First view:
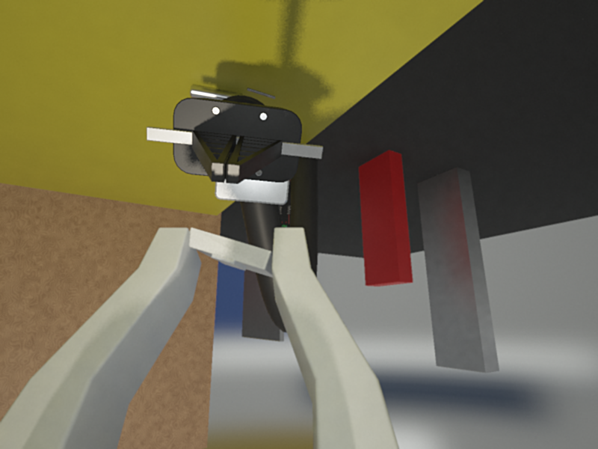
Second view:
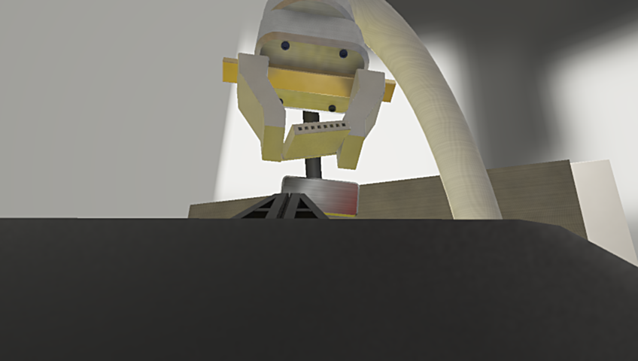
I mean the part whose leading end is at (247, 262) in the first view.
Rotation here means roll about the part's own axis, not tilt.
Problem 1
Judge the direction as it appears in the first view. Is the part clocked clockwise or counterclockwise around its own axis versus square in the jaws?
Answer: clockwise
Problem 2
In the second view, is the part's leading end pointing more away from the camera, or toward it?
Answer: toward
